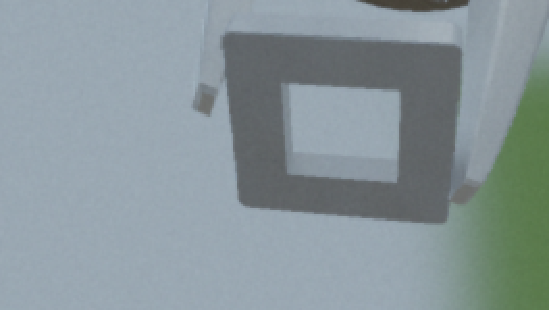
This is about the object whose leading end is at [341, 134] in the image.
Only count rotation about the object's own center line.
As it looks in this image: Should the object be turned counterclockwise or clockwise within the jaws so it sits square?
clockwise
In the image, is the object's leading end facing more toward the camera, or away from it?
toward
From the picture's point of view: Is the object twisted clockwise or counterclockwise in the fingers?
counterclockwise
